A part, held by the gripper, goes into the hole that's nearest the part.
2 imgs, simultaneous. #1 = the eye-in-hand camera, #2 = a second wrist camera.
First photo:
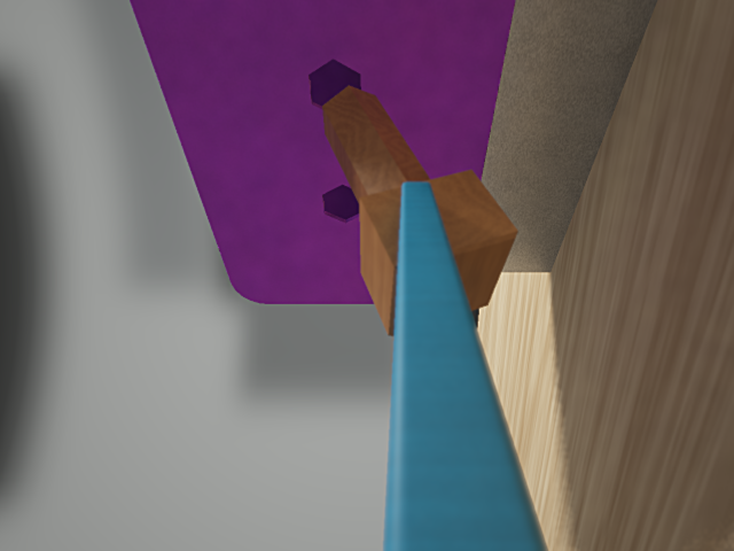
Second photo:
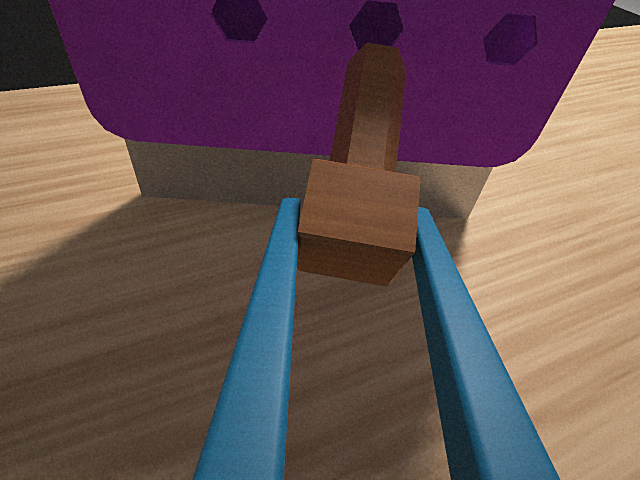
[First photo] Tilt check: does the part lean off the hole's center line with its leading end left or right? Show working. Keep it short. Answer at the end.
Leading end at (348, 113)
30 mm back along its center line: (378, 165)
If it were straight, that would be at (344, 158)
The difference has a component of 35.0 px right
At about 3.17 px/mm, that's 35.0 / 3.17 = 11.0 mm
Its rear end leans asin(11.0 / 30) = 22° that way, so its leading end points left
Answer: Left

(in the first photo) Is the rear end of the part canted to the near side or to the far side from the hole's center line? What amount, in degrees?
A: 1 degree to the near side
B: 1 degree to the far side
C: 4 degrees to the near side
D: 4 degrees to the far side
D
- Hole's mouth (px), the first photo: (335, 89)
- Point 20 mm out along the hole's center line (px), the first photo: (331, 114)
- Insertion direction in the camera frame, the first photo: [0.02, -0.72, 0.69]
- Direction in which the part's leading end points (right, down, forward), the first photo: [-0.34, -0.76, 0.56]
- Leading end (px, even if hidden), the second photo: (377, 63)
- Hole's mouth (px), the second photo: (376, 28)
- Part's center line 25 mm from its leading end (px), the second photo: (370, 115)
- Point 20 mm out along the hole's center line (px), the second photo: (381, 48)
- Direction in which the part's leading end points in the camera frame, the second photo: [0.17, -0.90, 0.39]
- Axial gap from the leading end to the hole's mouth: 18.9 mm
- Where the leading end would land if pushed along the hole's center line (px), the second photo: (373, 44)
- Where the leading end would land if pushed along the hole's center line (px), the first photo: (350, 90)
